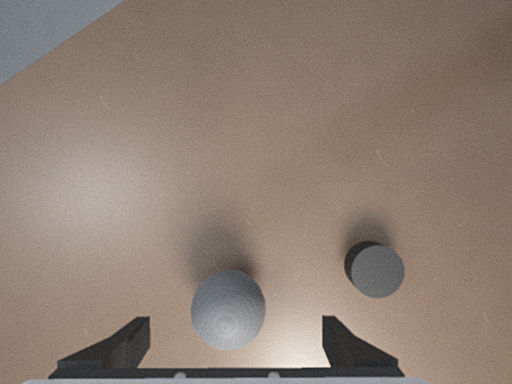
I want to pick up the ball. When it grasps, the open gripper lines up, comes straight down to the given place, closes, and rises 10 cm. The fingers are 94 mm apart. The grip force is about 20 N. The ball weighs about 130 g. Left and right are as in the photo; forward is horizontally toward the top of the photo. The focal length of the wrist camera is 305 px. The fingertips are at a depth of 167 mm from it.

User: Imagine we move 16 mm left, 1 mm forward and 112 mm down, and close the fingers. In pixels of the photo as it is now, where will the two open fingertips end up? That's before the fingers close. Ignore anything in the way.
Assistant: (174, 271) and (277, 270)

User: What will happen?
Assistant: The fingers miss it, and close on air.
